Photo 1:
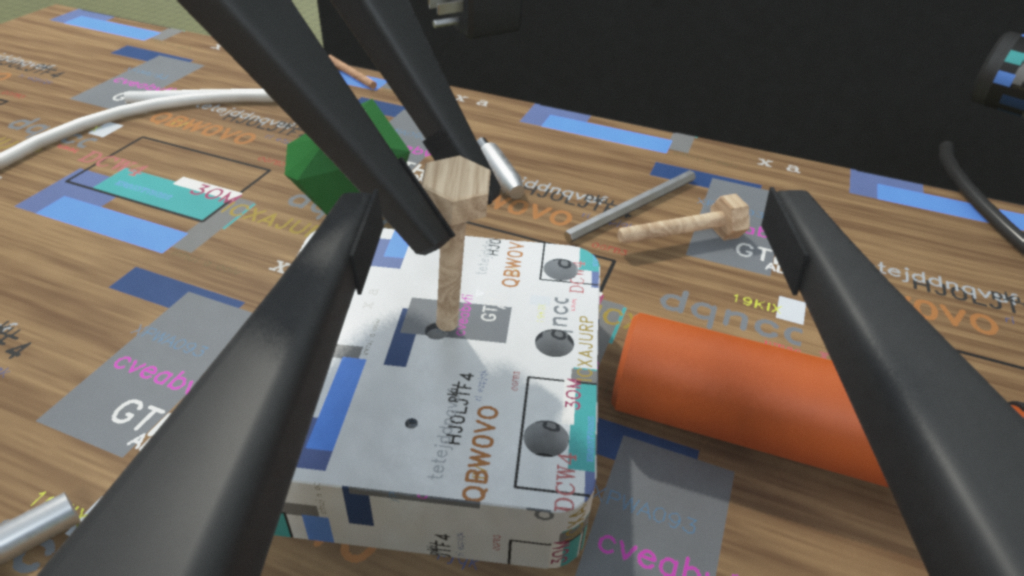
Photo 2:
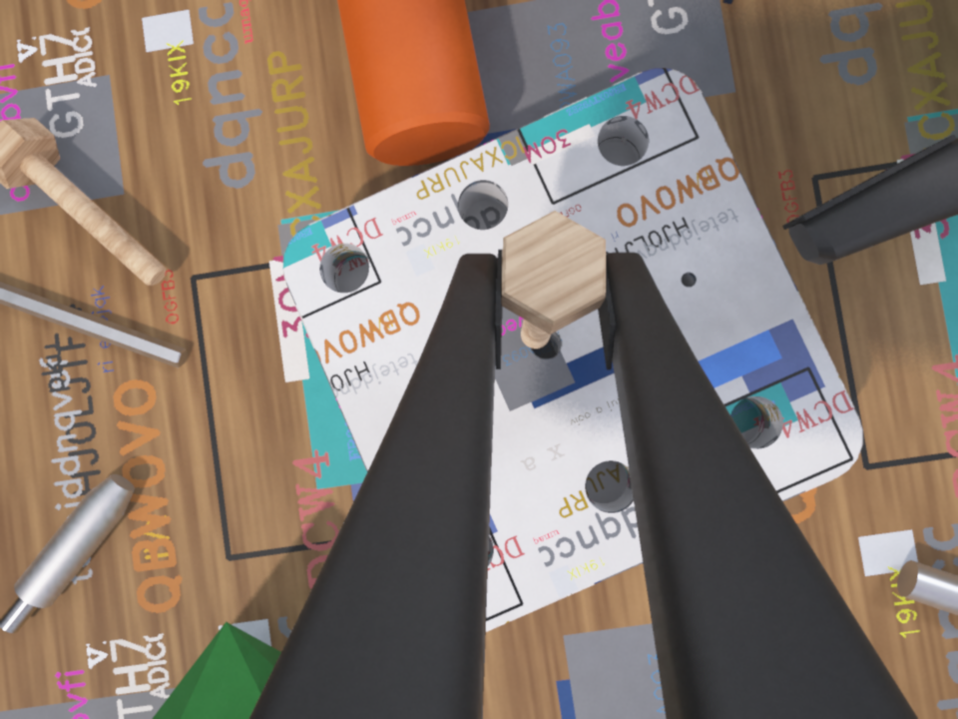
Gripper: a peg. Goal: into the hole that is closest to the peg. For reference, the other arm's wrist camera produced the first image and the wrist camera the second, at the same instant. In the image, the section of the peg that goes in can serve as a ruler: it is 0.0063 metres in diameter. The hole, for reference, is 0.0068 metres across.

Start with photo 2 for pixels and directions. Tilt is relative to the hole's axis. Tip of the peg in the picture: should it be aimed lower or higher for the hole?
higher
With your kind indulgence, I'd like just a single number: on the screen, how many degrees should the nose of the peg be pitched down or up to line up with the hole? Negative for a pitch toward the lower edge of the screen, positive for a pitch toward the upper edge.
+6°
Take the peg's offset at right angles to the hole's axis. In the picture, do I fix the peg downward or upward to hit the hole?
Fix it downward in the picture.
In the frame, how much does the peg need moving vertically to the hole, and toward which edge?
1.9 mm, toward the bottom edge
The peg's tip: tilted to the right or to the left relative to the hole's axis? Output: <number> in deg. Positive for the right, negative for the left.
-2
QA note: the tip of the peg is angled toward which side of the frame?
Left
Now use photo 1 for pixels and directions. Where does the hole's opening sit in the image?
x=437, y=330
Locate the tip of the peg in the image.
x=446, y=324
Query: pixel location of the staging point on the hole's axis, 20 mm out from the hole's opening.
x=434, y=277
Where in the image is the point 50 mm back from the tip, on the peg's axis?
x=455, y=188
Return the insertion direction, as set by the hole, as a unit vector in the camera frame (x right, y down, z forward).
[-0.03, 0.76, 0.65]
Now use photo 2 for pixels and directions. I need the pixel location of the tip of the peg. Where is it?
x=535, y=334
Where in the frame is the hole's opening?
x=546, y=343
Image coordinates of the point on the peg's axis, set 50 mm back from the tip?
x=552, y=272
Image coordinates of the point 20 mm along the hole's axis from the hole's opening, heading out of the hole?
x=548, y=335
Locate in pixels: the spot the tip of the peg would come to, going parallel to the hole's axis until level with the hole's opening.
x=535, y=335
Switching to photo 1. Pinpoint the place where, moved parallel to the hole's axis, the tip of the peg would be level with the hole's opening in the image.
x=447, y=328
